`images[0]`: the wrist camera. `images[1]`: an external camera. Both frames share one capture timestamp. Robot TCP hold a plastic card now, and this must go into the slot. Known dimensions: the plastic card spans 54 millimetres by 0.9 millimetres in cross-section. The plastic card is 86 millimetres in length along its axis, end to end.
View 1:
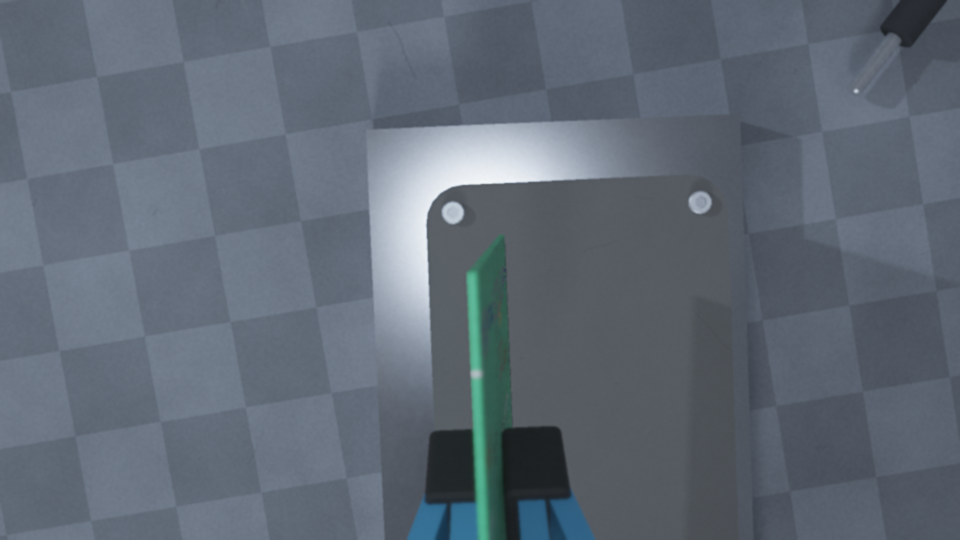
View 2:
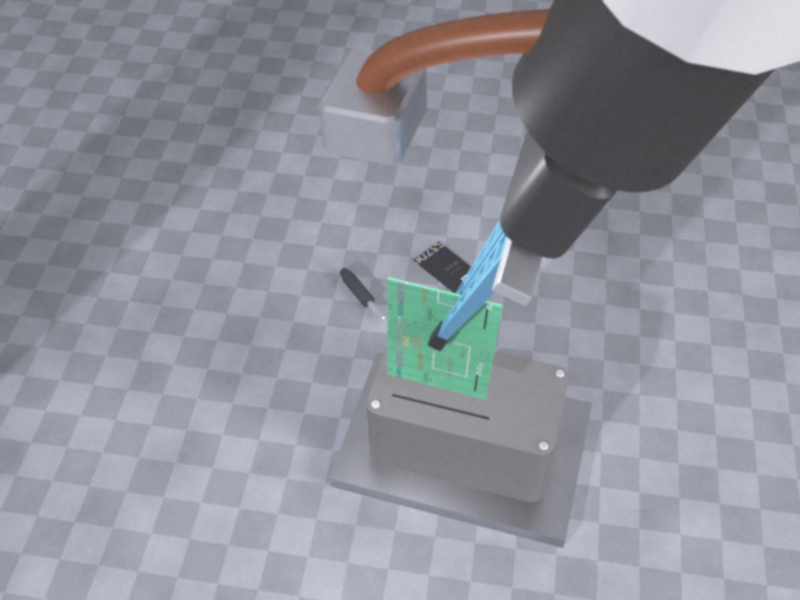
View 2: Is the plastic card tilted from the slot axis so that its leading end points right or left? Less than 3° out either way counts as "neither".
neither
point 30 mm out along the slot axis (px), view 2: (441,375)
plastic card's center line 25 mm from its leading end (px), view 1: (504,419)
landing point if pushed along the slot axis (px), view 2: (435,405)
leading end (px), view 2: (436,386)
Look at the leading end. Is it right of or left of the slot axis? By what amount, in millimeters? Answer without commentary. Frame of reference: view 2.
2.4 mm left
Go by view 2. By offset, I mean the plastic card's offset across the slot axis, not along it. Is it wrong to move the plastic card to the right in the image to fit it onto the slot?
No
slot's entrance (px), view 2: (440,406)
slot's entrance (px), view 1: (506,384)
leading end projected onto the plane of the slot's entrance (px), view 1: (506,372)
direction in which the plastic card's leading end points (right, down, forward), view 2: [-0.01, 0.58, 0.82]
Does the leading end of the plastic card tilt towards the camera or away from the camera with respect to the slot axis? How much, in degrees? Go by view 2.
3° away
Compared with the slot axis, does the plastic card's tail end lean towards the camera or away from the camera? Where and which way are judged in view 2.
towards
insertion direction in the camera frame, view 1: [0.01, -0.04, 1.00]
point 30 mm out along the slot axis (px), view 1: (509,412)
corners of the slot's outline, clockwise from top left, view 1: (495,247), (505,246), (516,520), (506,520)
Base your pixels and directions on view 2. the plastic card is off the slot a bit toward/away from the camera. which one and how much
away, 0.6 mm
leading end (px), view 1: (508,387)
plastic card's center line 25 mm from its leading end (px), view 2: (438,361)
